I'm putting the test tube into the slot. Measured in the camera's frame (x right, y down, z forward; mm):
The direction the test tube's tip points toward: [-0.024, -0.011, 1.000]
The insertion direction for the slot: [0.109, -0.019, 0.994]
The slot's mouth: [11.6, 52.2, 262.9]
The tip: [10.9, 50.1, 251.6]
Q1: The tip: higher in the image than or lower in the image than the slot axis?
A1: higher
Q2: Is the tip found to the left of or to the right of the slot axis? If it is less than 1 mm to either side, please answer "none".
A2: none
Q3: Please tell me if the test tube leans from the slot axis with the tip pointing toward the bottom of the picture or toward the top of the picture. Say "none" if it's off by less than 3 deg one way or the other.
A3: none
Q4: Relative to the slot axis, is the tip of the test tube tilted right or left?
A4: left
